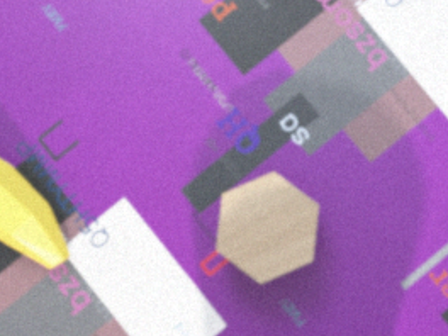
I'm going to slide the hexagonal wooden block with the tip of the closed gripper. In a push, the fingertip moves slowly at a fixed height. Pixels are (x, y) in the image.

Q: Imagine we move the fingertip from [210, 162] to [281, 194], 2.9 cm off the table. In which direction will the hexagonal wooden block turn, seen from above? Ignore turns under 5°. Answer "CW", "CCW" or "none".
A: CW
